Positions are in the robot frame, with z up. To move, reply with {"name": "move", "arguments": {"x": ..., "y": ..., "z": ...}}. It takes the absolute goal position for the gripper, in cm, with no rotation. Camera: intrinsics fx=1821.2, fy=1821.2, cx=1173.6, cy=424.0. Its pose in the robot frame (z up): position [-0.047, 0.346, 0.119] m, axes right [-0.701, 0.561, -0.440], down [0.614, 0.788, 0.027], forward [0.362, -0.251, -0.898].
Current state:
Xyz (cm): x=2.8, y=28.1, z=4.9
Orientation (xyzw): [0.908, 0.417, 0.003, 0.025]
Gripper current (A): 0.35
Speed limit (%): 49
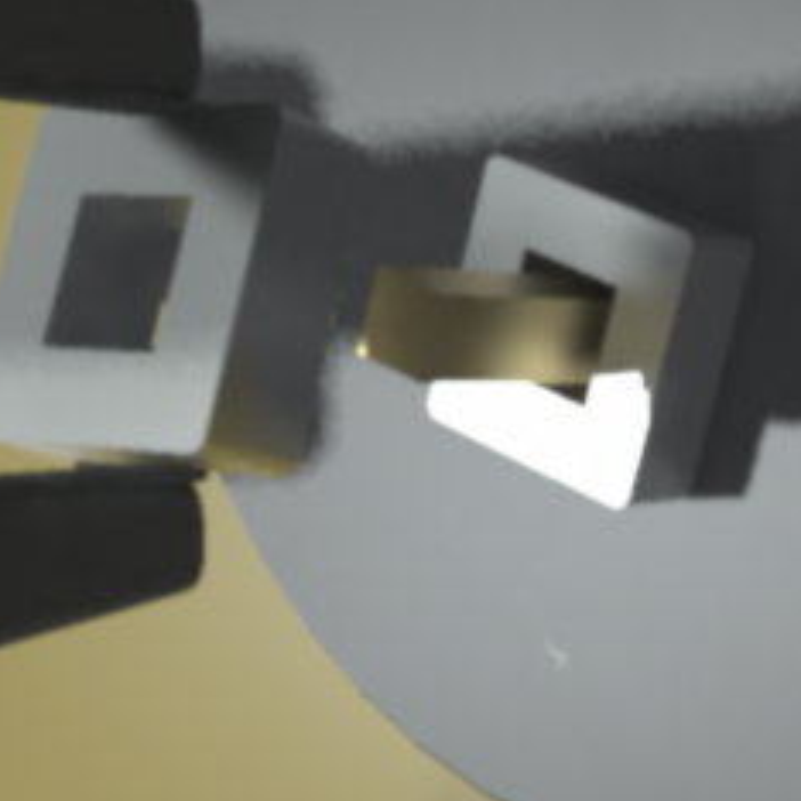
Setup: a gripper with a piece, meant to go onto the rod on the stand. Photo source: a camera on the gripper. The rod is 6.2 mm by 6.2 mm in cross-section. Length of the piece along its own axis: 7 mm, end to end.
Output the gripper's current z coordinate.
4.9 cm

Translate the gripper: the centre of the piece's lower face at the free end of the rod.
{"name": "move", "arguments": {"x": 2.6, "y": 28.4, "z": 3.8}}
